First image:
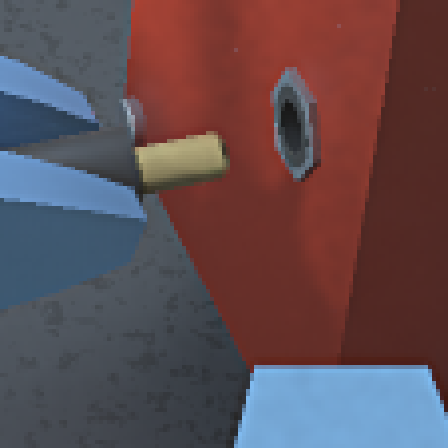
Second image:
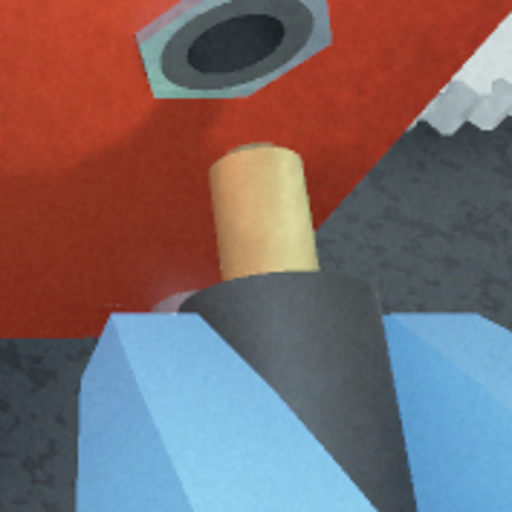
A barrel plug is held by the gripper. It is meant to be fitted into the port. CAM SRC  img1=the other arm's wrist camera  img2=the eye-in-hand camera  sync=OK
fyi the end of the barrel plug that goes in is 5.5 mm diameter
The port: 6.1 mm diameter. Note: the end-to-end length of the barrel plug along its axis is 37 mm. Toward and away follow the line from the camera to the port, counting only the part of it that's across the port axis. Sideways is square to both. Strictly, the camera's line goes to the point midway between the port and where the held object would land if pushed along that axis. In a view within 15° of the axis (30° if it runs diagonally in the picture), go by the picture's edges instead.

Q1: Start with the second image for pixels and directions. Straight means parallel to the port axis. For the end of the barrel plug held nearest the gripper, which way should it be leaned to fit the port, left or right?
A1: right

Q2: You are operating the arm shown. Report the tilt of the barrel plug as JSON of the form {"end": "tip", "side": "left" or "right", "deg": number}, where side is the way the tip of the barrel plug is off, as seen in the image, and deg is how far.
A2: {"end": "tip", "side": "right", "deg": 9}

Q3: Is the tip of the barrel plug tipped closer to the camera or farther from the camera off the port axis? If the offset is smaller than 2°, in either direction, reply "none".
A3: Closer

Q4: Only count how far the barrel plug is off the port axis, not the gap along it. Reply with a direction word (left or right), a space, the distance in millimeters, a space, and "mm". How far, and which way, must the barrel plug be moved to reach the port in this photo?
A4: right 1 mm

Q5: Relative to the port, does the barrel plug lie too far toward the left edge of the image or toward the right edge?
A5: It lies too far toward the left edge.

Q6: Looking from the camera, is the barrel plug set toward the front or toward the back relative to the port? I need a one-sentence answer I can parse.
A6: It is set toward the back.

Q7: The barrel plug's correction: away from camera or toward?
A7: Toward the camera.

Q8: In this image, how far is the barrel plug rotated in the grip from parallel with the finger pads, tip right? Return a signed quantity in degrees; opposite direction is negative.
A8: 6
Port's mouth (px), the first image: [292, 126]
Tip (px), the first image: [225, 154]
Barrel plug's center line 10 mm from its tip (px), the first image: [140, 171]
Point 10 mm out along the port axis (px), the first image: [209, 140]
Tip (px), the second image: [252, 157]
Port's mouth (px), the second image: [235, 44]
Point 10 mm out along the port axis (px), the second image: [279, 160]
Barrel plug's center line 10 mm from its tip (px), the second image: [272, 293]
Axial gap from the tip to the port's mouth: 8 mm
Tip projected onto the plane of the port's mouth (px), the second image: [220, 68]
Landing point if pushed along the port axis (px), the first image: [289, 143]
